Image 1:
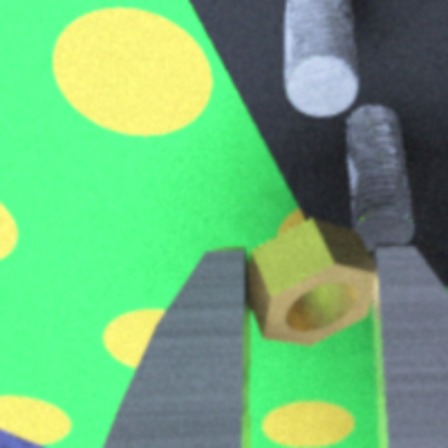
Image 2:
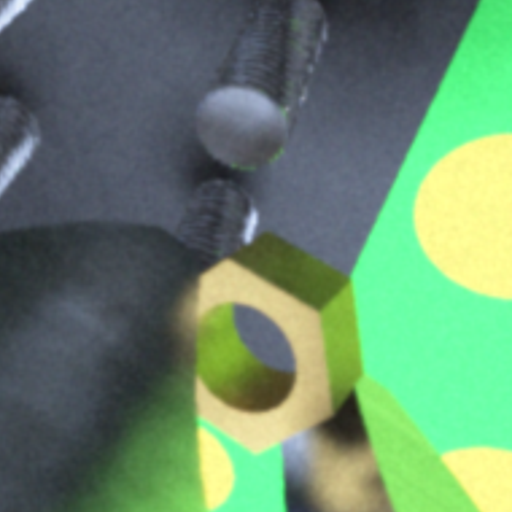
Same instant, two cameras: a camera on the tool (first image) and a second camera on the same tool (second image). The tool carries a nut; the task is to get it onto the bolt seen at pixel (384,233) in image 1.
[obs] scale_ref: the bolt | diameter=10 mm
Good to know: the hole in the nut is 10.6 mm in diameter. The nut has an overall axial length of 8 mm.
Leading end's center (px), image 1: (300, 261)
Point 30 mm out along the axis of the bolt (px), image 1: (401, 395)
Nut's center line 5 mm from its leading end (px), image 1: (312, 287)
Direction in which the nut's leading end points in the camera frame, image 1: [-0.39, -0.73, 0.56]
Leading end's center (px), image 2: (281, 320)
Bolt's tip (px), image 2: (240, 129)
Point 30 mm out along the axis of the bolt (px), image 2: (151, 324)
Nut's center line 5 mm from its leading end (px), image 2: (259, 342)
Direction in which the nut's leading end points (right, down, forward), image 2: [0.44, -0.22, 0.87]
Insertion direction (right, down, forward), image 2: [0.22, -0.49, 0.84]
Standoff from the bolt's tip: 12 mm
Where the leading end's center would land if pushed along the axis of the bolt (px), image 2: (302, 248)
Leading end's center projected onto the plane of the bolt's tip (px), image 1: (299, 202)
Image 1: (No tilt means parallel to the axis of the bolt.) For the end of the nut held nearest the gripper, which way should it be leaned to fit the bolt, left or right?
left
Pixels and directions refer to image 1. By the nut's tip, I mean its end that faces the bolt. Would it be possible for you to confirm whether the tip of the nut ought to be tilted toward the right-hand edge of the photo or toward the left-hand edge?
It ought to be tilted toward the right-hand edge.
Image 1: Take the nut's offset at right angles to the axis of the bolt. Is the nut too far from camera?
No
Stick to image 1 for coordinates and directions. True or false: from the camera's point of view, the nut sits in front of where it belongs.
True
